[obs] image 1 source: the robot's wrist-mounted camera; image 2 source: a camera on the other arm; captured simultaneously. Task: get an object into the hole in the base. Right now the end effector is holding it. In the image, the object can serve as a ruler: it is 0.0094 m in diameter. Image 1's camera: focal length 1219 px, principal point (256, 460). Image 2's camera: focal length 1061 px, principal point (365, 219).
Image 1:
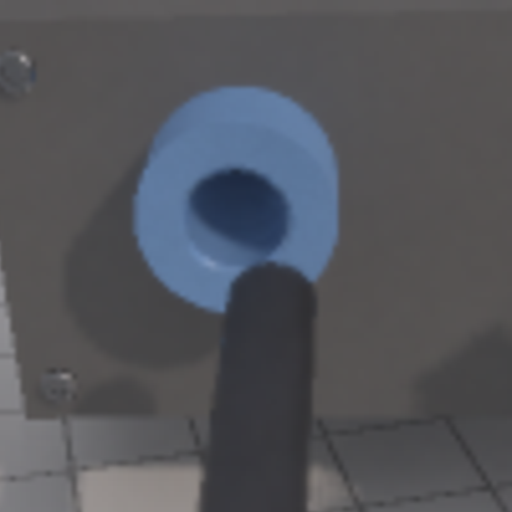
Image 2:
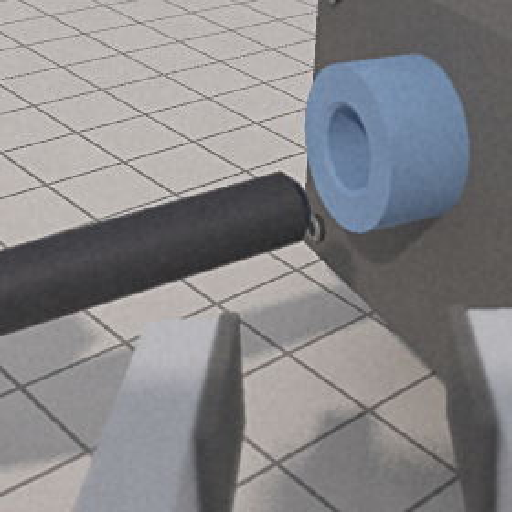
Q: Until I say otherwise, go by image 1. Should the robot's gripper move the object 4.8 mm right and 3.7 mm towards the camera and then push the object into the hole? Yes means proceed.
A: No. That move goes the wrong way. Tilt the object's tail end 6.7 degrees towards the camera, pivoting on its leading end. Shift the object 4.8 mm left and 3.7 mm towards the camera. Then slide it straight in.
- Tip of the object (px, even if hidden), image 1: (272, 292)
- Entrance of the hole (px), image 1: (235, 221)
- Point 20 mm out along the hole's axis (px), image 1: (223, 303)
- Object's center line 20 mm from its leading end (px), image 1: (262, 408)
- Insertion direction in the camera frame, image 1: [0.05, -0.56, 0.83]
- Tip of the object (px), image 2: (300, 203)
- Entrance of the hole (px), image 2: (345, 149)
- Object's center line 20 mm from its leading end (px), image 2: (151, 248)
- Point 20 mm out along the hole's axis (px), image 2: (205, 173)
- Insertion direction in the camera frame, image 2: [0.85, -0.18, 0.49]
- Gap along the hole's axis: 8.8 mm
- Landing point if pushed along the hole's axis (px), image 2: (359, 191)
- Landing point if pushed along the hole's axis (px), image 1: (275, 257)
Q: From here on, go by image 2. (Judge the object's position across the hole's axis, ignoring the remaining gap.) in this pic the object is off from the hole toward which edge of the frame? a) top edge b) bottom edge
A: b
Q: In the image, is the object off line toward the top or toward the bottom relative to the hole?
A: Toward the bottom
